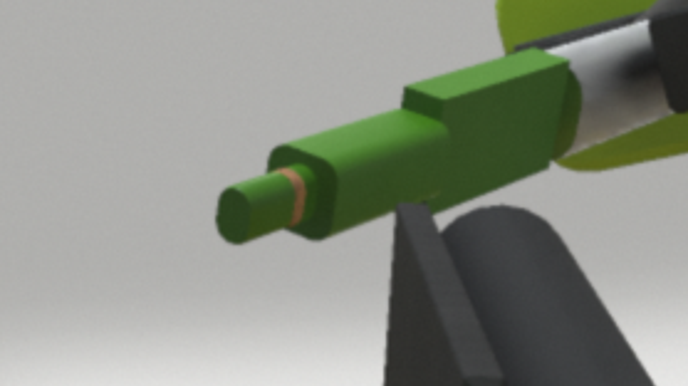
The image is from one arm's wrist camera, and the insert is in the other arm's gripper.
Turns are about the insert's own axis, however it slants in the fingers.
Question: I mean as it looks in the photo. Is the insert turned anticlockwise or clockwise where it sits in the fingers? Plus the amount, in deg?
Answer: 29° clockwise

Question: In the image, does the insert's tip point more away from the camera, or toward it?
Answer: toward

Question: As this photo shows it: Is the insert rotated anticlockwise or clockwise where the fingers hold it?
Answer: clockwise

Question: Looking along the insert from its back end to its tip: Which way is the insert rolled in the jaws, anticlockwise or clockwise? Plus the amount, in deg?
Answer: 29° anticlockwise
